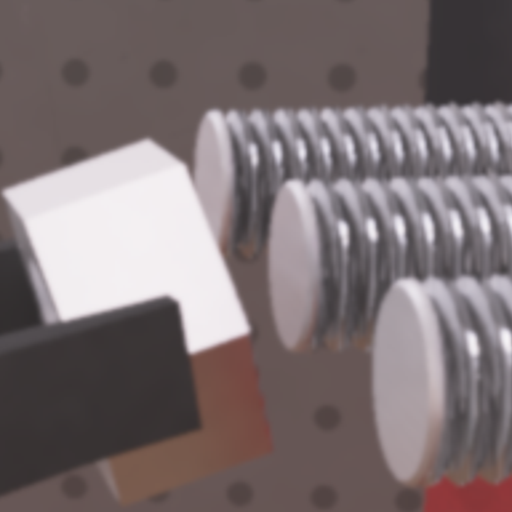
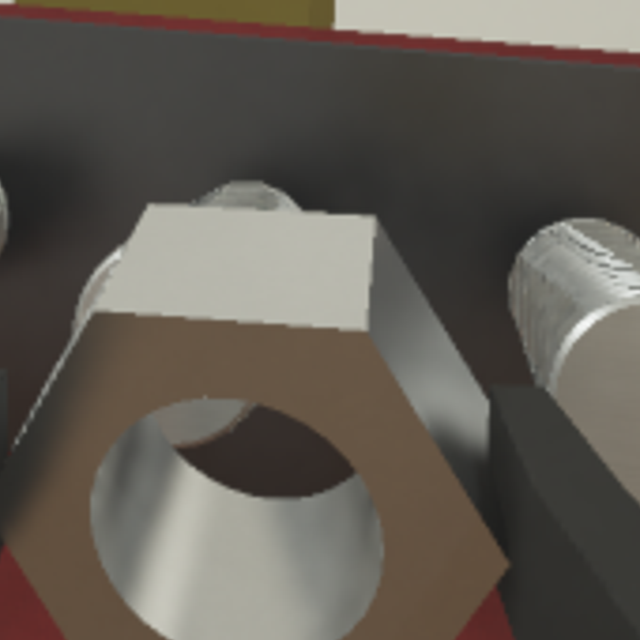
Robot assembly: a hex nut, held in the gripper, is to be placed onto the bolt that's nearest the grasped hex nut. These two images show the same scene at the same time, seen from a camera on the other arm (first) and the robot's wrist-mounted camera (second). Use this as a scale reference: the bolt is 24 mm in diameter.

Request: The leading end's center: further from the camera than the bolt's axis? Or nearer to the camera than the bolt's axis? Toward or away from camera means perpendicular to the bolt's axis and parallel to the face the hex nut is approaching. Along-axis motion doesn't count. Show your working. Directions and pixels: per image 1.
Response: Image 1: leading end at (211, 292), bolt at (287, 267)
Image 2: leading end at (265, 388), bolt at (167, 342)
Let g be the gap along the axis, d the offset away from image 1's camera, and s the offset downward in image 1
s ≈ 3.0 mm
In image 1 it looks 9.8 mm out along the axis: 0.97 g + 0.23 d = 9.8
In image 2 it looks -3.8 mm out along the axis: 0.31 g + 0.76 d + 0.57 s = -3.8
Solving: g = 13.1 mm, d = -12.6 mm
Answer: Nearer

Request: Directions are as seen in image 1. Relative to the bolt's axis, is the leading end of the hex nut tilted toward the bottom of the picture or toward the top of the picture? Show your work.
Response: Leading end at (211, 292)
10 mm back along its center line: (137, 319)
If it were straight, that would be at (133, 295)
The difference has a component of 23.8 px toward the bottom of the picture
At about 7.86 px/mm, that's 23.8 / 7.86 = 3.0 mm
Its tail end leans asin(3.0 / 10) = 17° that way, so its leading end points toward the top of the picture
Answer: Up

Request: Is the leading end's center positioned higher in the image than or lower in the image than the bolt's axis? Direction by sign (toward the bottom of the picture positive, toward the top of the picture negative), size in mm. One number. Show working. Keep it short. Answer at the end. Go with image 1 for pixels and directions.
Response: Leading end at (211, 292), bolt at (287, 267)
Gap along the axis ≈ 13.2 mm
Pushed straight on, it lands at (311, 289)
Its miss has a component of 22.9 px toward the bottom of the picture
Scale that way ≈ 7.62 px/mm
Offset = 22.9 / 7.62 = 3.0 mm
Answer: 3.0

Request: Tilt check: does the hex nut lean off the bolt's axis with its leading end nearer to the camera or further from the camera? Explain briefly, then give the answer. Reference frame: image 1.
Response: If it were straight, the hex nut would be seen about 78° from end-on
It's seen about 82° from end-on
Its tail end leans 82 - 78 = 4° further from the camera, so its leading end points nearer to the camera
Answer: Nearer
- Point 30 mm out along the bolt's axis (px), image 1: (66, 274)
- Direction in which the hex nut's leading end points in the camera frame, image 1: [0.94, -0.34, 0.04]
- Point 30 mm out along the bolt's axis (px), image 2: (92, 424)
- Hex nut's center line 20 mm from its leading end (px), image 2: (234, 530)
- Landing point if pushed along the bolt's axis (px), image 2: (281, 355)
